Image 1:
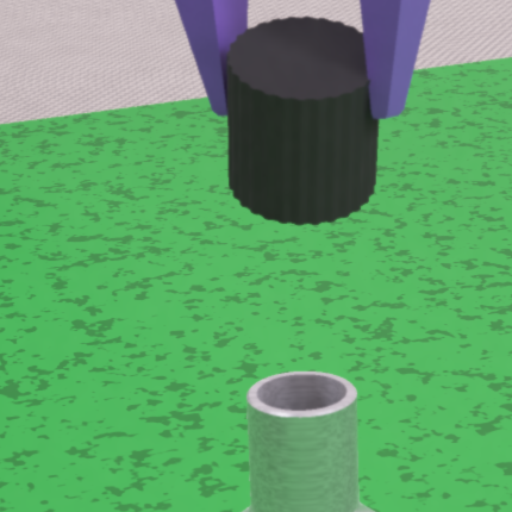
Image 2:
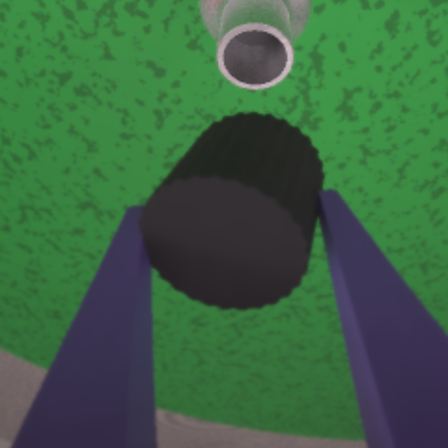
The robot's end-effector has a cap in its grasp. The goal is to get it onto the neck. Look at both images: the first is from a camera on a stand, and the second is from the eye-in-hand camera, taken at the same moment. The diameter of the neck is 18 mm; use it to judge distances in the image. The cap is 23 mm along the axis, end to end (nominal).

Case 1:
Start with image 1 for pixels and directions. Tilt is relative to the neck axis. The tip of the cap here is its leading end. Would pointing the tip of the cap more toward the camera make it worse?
No
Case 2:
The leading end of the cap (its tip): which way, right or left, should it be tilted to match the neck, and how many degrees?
Right, 2.0°
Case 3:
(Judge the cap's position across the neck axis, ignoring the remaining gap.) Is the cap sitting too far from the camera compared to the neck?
Yes
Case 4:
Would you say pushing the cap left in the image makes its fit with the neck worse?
No
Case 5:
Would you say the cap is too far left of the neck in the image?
No
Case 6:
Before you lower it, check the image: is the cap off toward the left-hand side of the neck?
No
